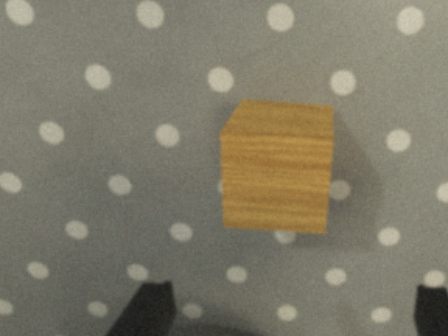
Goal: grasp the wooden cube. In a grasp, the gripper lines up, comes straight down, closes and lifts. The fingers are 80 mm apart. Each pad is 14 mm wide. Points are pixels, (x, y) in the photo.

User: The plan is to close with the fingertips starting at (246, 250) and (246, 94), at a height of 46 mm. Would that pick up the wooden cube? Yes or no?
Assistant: Yes
